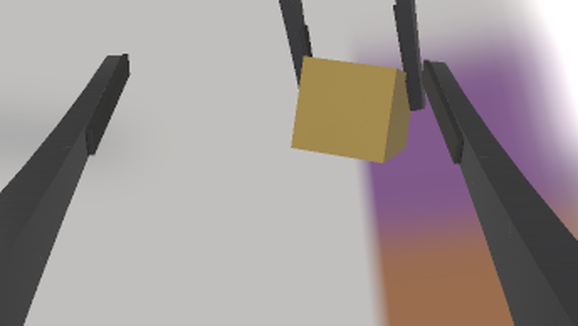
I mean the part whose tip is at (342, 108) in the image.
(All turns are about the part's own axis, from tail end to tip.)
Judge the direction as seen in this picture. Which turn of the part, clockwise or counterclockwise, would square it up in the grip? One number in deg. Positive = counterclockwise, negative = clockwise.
17
